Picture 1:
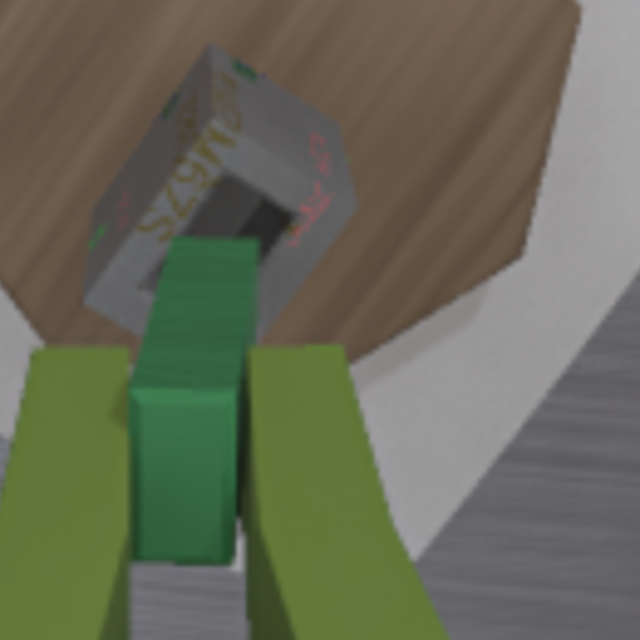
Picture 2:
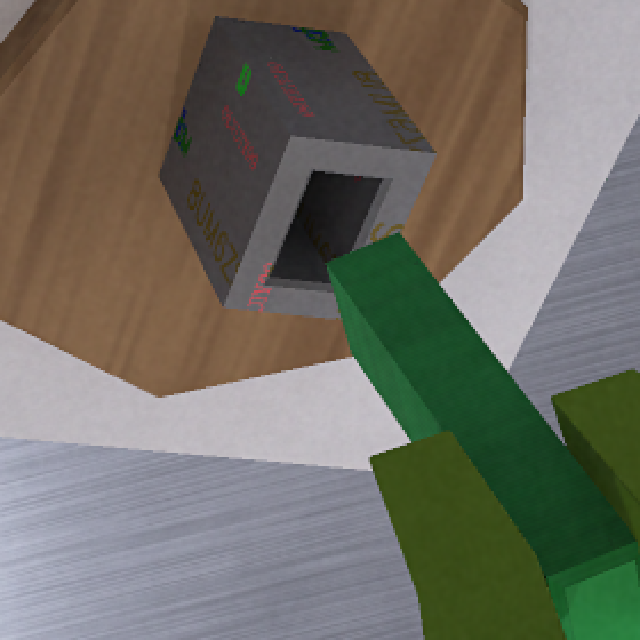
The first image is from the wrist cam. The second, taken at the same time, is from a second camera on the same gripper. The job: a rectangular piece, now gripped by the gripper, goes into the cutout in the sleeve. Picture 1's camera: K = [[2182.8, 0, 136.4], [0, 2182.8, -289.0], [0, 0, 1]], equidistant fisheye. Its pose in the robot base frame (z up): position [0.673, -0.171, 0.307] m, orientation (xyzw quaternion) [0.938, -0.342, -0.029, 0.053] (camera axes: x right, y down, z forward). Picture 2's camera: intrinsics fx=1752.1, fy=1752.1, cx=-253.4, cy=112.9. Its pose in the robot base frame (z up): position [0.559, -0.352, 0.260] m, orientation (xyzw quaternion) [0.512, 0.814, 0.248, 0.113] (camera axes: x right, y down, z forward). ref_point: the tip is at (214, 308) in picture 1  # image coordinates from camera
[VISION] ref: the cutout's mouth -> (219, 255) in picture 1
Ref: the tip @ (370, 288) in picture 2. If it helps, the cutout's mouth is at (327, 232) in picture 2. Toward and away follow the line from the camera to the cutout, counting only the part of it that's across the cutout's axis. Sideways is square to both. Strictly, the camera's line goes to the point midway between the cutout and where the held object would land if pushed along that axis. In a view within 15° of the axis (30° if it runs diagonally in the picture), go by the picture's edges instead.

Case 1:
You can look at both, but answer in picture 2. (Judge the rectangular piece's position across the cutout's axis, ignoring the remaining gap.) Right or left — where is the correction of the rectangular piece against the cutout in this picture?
Left
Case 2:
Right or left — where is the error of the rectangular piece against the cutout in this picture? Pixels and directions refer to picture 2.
Right
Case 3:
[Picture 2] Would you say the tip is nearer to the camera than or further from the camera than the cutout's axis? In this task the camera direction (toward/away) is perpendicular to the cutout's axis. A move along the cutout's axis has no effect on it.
nearer
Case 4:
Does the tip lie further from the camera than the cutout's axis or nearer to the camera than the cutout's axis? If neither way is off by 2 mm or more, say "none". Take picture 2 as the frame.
none
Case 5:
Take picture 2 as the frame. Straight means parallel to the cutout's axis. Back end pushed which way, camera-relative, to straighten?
Toward the camera.
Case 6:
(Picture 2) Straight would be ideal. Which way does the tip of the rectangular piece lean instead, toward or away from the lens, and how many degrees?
Toward the lens, 6°
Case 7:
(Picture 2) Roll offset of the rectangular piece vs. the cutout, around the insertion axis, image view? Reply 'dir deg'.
ccw 33
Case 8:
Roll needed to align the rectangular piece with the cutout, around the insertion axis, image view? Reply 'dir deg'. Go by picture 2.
cw 33
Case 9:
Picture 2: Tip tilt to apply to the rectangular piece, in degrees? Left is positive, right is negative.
-3°
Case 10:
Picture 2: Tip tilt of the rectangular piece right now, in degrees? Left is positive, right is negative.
+3°
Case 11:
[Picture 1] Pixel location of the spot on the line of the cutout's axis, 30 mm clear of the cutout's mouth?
(225, 380)
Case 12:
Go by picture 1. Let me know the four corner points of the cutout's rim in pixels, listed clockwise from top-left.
(225, 175), (296, 219), (212, 333), (143, 291)
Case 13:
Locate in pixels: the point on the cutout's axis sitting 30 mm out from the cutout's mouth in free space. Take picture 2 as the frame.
(436, 411)
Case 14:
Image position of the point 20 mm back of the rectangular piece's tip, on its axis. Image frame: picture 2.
(466, 420)
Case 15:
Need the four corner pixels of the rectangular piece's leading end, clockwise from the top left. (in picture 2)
(331, 260), (387, 236), (407, 315), (353, 338)
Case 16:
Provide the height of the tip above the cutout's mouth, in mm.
11.7
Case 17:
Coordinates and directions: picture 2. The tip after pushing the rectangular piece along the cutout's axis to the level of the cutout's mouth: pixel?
(331, 224)
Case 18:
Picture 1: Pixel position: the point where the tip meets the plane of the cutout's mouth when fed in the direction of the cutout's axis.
(212, 263)
